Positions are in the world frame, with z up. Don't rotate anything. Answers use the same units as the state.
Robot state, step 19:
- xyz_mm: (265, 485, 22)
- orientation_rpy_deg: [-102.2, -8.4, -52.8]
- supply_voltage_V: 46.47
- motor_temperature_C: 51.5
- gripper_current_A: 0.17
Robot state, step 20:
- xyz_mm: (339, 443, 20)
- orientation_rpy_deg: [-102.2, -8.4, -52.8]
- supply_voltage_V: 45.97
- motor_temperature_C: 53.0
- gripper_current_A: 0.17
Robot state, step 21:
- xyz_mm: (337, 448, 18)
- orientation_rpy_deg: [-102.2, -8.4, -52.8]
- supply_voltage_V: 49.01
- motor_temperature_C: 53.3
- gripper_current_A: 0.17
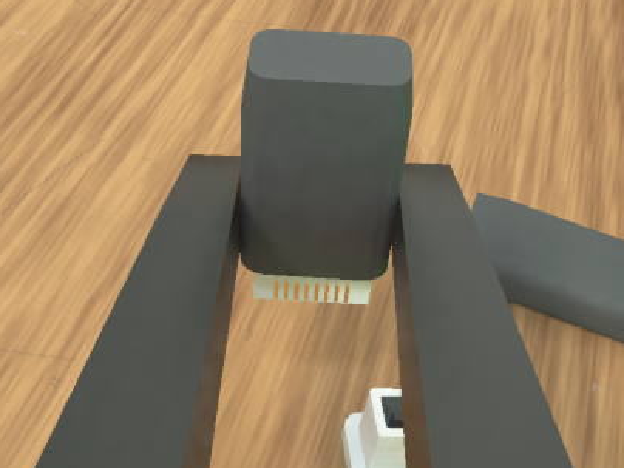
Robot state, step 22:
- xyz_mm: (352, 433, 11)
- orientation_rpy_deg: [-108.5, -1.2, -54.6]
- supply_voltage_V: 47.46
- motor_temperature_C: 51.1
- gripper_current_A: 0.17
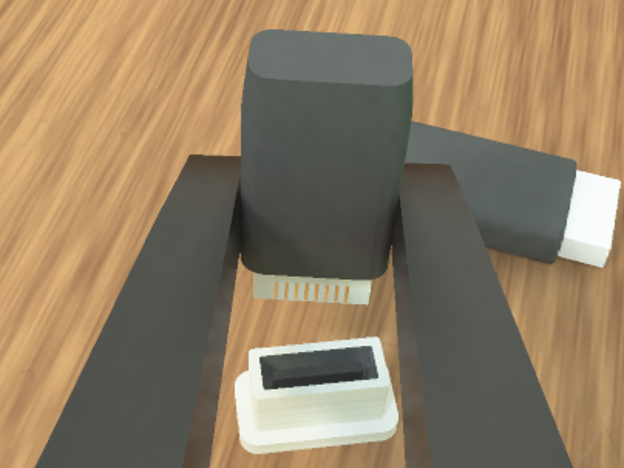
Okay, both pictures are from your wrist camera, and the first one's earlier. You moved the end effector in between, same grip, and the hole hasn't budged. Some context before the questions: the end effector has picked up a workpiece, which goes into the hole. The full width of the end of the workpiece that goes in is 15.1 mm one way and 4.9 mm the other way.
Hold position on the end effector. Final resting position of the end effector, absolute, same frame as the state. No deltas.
(352, 433, 11)

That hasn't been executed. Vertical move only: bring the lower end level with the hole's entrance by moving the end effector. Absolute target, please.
(352, 433, 1)
